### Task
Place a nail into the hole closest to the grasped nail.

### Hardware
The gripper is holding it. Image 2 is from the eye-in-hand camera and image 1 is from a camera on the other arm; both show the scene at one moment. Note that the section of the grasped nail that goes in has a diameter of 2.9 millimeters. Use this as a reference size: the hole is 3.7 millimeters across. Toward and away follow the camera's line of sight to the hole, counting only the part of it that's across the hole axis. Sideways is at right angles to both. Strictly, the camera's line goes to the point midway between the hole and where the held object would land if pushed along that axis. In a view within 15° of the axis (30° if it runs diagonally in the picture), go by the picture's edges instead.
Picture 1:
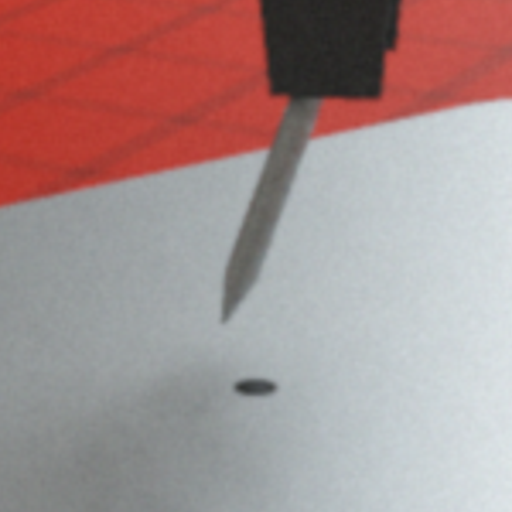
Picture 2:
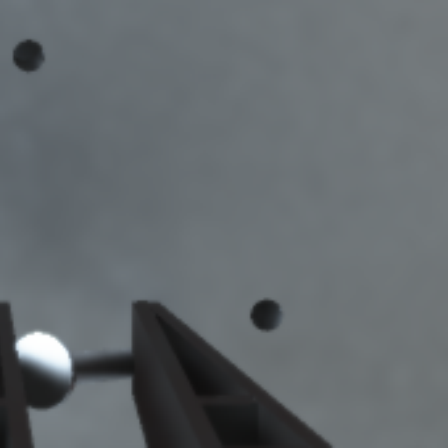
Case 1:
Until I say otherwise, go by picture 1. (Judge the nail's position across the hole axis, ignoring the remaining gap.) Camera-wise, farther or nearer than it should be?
Farther
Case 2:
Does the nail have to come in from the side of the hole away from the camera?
Yes
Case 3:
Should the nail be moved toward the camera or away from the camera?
toward the camera
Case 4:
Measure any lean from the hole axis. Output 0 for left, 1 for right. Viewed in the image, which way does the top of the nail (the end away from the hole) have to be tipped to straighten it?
0
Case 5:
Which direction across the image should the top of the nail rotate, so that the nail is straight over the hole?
Left
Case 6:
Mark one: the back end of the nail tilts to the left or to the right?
right
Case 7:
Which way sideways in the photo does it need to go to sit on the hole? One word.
right
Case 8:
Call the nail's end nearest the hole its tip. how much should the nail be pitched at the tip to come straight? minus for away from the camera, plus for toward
-28.7°
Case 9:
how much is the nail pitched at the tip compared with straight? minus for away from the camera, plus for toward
+28.7°
